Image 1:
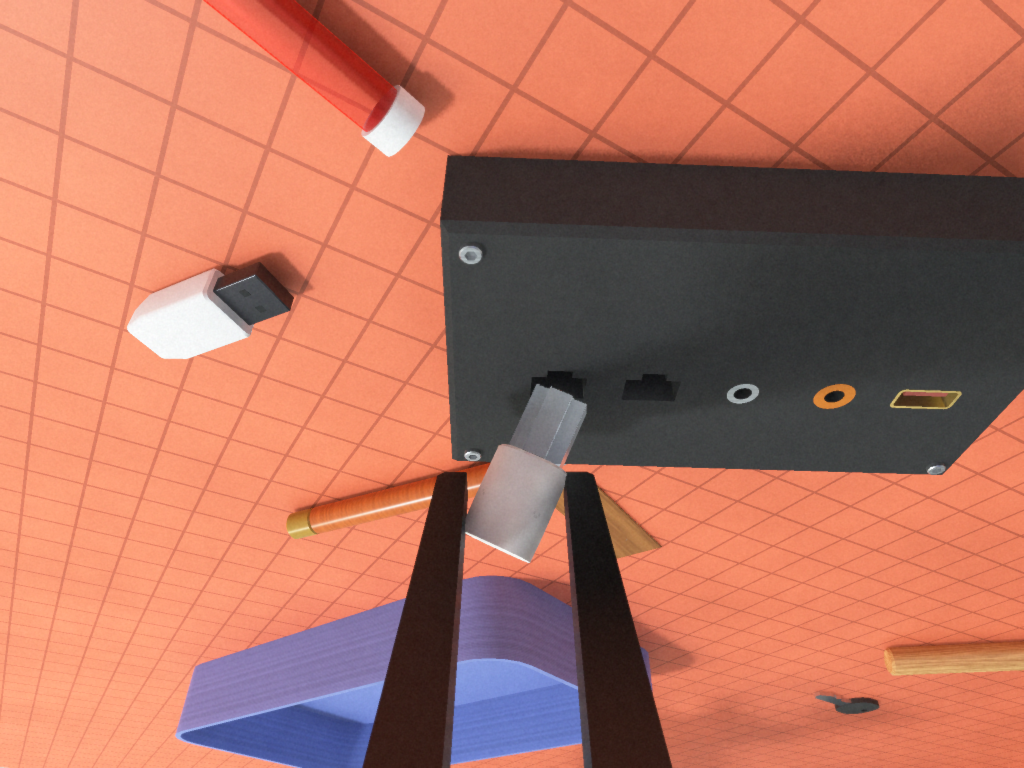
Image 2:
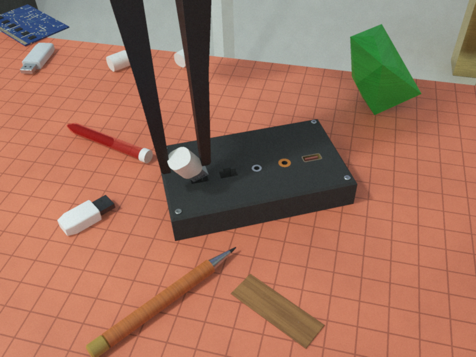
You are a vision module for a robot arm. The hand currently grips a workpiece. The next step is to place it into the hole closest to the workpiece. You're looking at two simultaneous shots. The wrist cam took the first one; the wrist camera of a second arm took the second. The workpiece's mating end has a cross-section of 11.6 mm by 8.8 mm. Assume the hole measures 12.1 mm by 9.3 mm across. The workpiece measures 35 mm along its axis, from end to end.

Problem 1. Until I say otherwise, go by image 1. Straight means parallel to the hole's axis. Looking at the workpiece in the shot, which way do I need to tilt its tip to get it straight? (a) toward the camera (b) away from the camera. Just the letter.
b

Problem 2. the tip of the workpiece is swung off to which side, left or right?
right

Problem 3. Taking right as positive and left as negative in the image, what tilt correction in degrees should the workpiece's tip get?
-26°

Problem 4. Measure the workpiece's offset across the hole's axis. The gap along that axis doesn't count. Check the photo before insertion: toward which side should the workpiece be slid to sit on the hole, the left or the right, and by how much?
The left, 0.9 mm

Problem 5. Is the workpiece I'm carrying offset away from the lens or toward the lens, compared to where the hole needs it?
It's offset toward the lens.

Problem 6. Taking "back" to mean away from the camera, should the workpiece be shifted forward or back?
back
